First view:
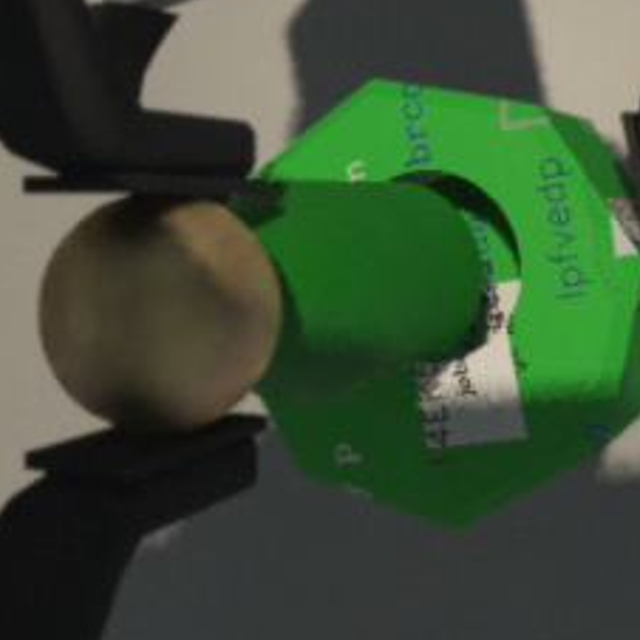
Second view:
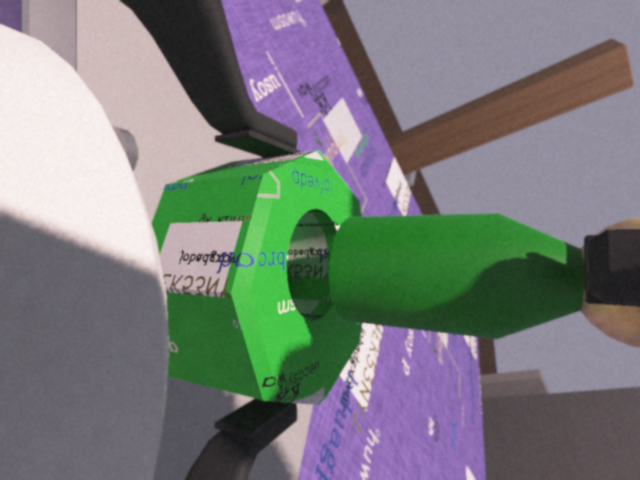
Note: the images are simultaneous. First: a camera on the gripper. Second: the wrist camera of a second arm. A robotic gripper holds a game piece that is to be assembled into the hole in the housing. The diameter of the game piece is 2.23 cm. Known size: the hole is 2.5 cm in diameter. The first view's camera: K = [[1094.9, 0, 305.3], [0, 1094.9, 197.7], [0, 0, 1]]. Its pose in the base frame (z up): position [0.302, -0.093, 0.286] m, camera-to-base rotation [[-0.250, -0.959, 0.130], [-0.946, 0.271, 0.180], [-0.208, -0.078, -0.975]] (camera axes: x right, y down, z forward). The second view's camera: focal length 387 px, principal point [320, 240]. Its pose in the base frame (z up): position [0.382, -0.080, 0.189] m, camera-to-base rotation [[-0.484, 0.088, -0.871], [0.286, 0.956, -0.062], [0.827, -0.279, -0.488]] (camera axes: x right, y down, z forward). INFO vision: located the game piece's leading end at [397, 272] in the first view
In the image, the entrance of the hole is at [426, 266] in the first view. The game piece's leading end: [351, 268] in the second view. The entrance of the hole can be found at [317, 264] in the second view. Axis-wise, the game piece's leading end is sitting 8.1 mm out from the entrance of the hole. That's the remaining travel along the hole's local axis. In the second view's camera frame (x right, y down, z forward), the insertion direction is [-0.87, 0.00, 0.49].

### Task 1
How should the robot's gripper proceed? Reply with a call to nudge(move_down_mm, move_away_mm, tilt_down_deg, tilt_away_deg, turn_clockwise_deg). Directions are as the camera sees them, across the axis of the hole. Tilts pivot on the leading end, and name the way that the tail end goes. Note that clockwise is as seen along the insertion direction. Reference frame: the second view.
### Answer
nudge(-0.7, -0.3, 0, 0, 0)
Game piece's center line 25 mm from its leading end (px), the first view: [300, 288]
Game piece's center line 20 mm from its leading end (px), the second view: [447, 273]
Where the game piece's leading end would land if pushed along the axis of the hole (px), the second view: [318, 267]
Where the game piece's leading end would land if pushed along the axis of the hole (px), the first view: [422, 268]
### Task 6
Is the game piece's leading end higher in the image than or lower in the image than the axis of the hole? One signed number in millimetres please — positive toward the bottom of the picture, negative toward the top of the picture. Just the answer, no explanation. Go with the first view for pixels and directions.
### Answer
0.2
